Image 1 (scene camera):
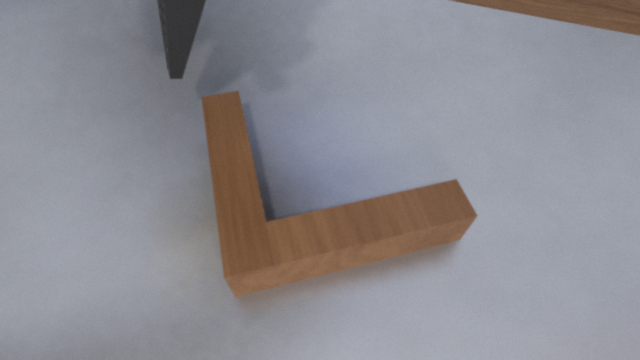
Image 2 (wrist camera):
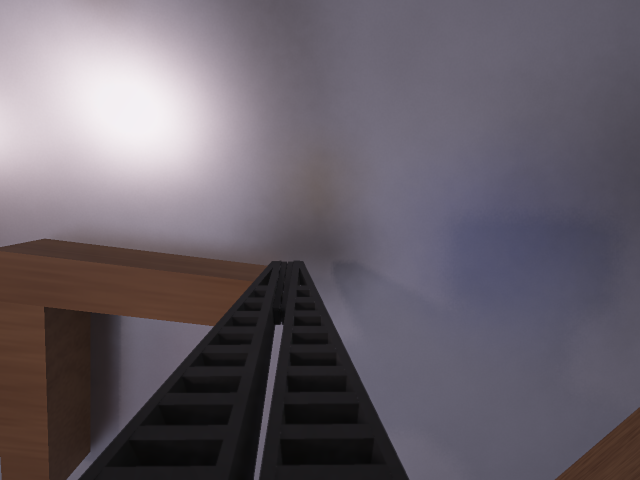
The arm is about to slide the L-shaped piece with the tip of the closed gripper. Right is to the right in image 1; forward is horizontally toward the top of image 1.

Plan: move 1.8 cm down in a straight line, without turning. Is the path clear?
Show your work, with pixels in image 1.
Path of the gripper's tip: [174, 72] to [184, 98]
Height above the table: 3.6 cm to 1.8 cm
Nothing is in the way.
Answer: Yes
